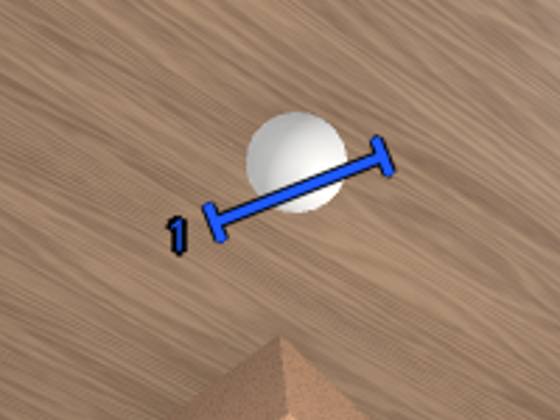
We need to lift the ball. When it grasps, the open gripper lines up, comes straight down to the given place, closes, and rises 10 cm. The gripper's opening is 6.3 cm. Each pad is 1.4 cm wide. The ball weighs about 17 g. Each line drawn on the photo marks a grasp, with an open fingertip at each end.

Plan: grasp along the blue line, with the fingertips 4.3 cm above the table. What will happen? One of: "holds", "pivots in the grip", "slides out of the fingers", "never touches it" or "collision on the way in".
never touches it
